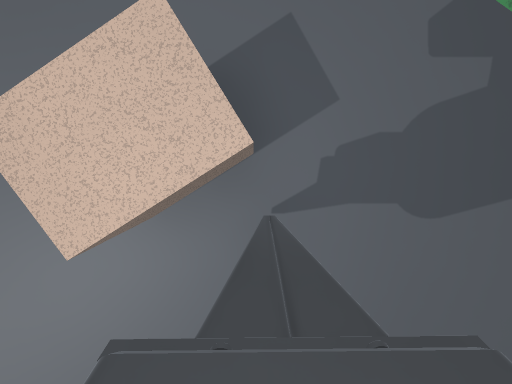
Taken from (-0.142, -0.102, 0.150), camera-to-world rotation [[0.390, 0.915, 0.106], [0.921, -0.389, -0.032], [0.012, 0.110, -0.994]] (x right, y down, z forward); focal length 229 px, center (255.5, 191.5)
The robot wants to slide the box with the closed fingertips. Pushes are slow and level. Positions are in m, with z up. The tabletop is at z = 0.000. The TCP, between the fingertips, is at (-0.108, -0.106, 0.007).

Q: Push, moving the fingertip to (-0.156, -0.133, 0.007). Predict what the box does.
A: It slides along with almost no turn.
